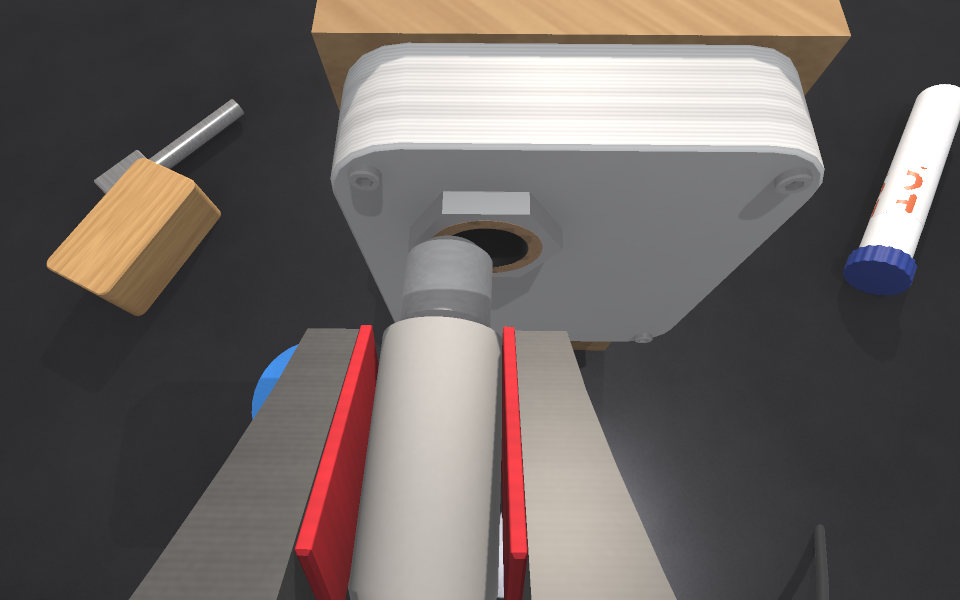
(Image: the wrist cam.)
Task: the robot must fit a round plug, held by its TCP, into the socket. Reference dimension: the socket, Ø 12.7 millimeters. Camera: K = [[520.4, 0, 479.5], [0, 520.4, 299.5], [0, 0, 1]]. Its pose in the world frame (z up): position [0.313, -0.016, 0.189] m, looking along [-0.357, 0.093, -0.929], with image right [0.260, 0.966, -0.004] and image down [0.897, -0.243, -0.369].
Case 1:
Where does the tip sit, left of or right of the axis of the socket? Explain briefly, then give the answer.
Tip at (450, 252), socket at (485, 249)
Gap along the axis ≈ 1.6 mm
Pushed straight in, it lands at (451, 242)
Its miss has a component of 34.5 px left
Scale that way ≈ 6.8 px/mm
Offset = 34.5 / 6.8 = 5.1 mm
So: left
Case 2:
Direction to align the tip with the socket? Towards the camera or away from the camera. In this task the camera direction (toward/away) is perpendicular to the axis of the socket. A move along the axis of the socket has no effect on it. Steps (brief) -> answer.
Tip at (450, 252), socket at (485, 249)
Gap along the axis ≈ 1.6 mm
Pushed straight in, it lands at (451, 242)
Its miss has a component of 6.1 px towards the camera
Scale that way ≈ 3.16 px/mm
Offset = 6.1 / 3.16 = 1.9 mm
So: away
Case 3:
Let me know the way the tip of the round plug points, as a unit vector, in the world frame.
[-0.95, 0.30, -0.09]
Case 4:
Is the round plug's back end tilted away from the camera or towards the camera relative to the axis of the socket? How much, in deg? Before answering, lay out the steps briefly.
Tip at (450, 252)
30 mm back along its center line: (433, 467)
If it were straight, that would be at (442, 470)
The difference has a component of 1.8 px towards the camera
At about 0.66 px/mm, that's 1.8 / 0.66 = 2.7 mm
Its back end leans asin(2.7 / 30) = 5° that way, so its tip points away from the camera
So: towards, 5 deg
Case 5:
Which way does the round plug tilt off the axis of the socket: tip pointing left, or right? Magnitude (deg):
right, 2 deg
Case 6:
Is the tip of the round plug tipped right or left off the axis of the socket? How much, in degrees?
right, 2 deg
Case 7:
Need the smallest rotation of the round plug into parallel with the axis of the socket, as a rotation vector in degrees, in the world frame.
[1, 5, 2]
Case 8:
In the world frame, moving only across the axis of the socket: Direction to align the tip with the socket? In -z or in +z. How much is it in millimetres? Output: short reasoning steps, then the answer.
Move right ≈ 5.1 mm, along [0.27, 0.96, -0.03]
Move away from the camera ≈ 1.9 mm, along [-0.01, -0.03, -1.00]
z: 5.1 × -0.03 + 1.9 × -1.0 = -2.1 mm
So: -z, 2.1 mm
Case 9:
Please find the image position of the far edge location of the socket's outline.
(483, 267)
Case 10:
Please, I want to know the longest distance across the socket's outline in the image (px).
85 px
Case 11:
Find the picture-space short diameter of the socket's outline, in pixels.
39 px
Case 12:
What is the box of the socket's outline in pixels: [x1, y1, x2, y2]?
[442, 228, 528, 267]
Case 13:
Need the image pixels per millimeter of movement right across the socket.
6.7
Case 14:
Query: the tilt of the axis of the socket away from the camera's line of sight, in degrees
63 deg
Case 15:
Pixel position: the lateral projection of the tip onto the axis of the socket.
(485, 259)
